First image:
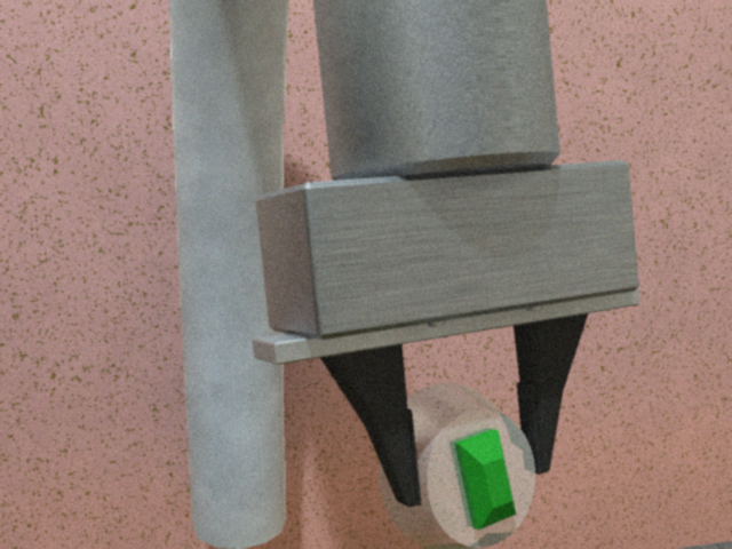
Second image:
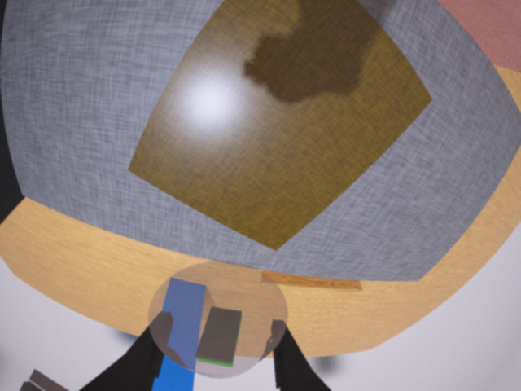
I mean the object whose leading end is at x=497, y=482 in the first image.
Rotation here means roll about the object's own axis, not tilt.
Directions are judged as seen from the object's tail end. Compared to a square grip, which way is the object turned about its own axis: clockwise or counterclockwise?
Clockwise
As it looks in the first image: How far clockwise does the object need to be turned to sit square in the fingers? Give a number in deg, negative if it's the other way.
7
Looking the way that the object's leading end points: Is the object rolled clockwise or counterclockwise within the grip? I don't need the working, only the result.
Clockwise
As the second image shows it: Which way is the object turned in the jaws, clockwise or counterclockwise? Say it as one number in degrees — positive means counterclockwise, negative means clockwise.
-7
